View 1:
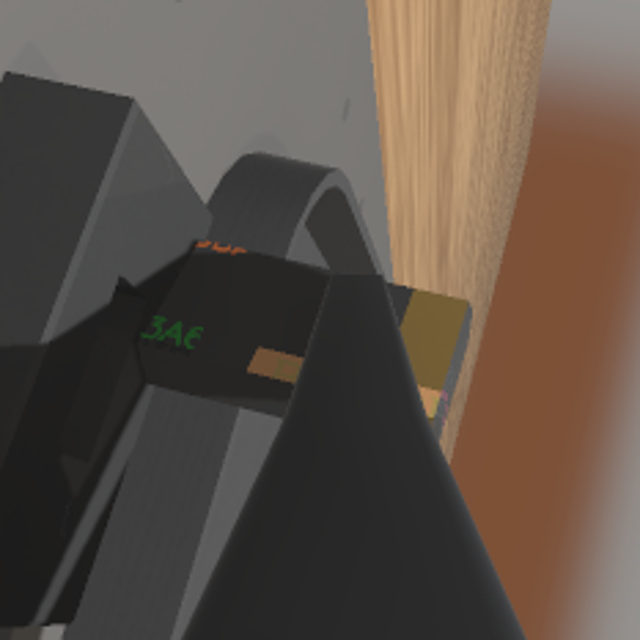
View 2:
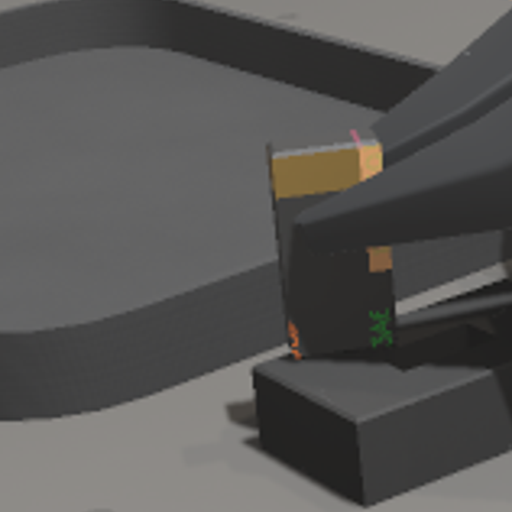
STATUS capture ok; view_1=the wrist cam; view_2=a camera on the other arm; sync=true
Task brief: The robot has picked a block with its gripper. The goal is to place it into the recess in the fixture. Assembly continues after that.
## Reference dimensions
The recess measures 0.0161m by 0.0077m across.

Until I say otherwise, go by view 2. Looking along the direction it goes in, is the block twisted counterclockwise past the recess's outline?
No.

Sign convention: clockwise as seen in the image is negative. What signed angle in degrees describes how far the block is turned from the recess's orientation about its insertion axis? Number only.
-25.1

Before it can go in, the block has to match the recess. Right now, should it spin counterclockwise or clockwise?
counterclockwise

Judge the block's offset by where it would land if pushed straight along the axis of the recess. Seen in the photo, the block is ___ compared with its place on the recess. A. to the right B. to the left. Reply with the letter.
B

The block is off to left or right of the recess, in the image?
Left

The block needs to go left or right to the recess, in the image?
Right

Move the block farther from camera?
No

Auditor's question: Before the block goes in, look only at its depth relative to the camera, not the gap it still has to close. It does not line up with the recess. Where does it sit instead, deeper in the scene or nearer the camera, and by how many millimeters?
Deeper in the scene, 3.3 mm

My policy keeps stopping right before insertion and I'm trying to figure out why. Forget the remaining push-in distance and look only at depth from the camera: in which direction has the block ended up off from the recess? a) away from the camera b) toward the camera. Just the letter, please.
a
